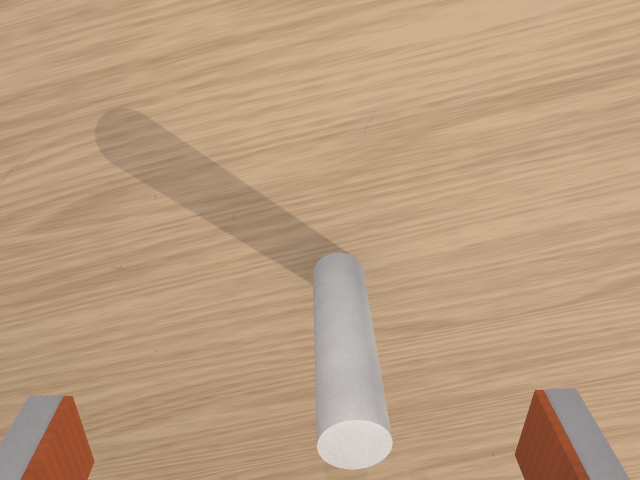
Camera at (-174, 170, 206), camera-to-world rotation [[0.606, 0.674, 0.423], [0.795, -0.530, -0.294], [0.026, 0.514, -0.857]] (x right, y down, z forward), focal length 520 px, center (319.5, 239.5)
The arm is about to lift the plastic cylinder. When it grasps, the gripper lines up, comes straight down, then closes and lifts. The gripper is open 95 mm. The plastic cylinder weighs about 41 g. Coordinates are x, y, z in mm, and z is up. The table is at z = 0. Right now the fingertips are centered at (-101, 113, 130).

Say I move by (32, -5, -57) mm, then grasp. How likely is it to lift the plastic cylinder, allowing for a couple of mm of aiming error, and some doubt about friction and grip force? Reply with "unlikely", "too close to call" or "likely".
unlikely

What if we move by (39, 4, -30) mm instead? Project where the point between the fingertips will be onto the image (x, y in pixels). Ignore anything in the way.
(399, 404)
